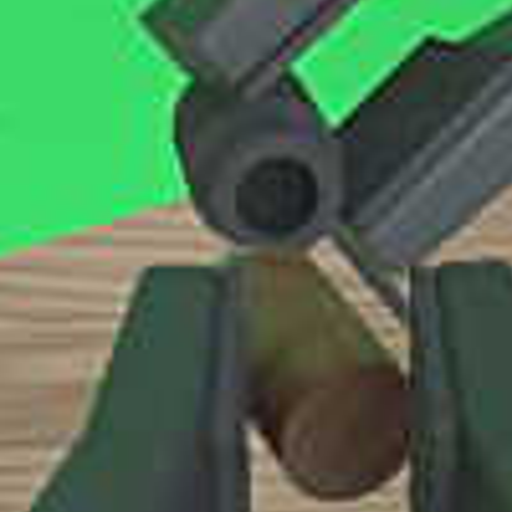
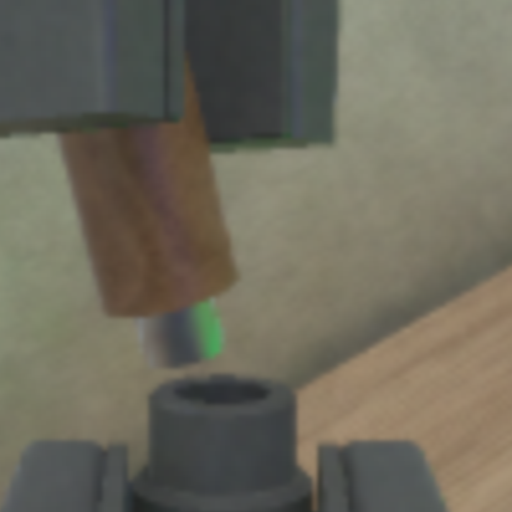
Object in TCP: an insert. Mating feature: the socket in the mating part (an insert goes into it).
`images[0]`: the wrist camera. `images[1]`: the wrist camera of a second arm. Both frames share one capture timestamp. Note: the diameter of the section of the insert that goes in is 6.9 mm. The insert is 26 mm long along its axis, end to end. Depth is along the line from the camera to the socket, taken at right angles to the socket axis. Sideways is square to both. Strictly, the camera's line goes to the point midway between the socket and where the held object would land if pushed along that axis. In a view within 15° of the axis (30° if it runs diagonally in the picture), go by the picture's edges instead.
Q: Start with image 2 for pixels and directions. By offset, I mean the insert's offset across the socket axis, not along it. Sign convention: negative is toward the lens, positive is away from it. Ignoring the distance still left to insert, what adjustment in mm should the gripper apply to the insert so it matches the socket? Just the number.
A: -7.2
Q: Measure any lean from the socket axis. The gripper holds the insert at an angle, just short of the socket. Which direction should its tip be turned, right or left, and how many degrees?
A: Left, 13.3 degrees
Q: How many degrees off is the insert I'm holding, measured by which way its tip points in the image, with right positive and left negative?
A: 13.3°
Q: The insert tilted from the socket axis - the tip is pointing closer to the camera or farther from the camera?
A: Farther
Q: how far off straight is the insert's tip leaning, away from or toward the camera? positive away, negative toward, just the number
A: +5.0°
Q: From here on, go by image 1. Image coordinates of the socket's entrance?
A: (278, 197)
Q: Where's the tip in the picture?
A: (240, 279)
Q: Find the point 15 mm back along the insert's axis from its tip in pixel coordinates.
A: (302, 362)
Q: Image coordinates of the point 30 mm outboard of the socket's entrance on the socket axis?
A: (340, 328)
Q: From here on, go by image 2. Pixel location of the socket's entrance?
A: (222, 391)
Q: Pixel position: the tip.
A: (185, 354)
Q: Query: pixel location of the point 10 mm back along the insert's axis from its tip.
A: (157, 242)
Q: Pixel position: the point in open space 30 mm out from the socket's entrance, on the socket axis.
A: (223, 19)
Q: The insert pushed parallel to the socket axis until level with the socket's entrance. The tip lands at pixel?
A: (185, 370)
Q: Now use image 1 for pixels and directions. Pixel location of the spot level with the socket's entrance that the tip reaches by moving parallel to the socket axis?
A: (238, 273)
